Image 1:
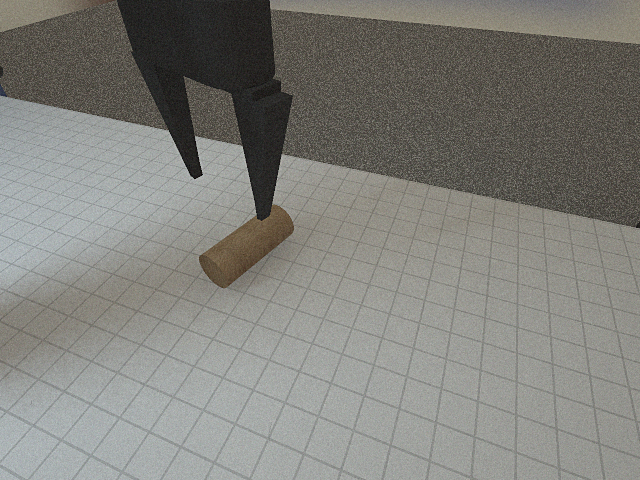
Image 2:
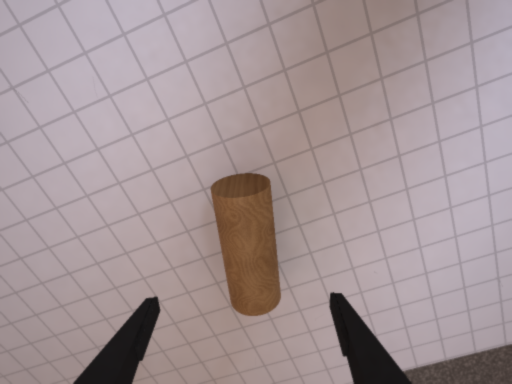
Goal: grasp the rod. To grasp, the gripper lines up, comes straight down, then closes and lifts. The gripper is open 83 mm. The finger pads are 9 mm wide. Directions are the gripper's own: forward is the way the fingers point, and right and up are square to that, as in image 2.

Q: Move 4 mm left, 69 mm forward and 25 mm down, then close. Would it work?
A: Yes.

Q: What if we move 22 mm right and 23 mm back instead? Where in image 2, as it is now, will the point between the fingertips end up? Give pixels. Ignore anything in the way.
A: (295, 339)

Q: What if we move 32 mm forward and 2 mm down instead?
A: (246, 263)

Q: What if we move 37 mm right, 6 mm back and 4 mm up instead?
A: (323, 301)

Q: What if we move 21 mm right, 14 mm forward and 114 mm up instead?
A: (287, 41)

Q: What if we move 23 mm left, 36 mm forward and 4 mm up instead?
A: (207, 252)

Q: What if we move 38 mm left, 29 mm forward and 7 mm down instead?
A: (180, 275)

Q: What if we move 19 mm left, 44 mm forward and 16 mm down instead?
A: (217, 271)
